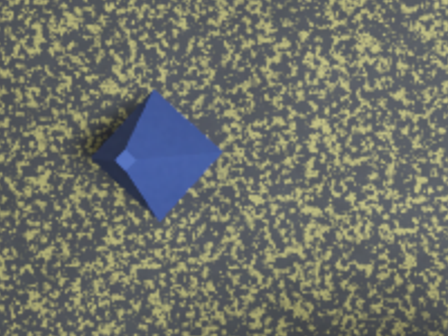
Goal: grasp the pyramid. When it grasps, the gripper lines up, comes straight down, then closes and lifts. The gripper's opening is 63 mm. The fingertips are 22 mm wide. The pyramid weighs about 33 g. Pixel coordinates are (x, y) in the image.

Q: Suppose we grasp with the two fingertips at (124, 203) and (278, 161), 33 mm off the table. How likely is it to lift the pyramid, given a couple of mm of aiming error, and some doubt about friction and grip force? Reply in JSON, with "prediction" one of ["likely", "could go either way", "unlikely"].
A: {"prediction": "unlikely"}
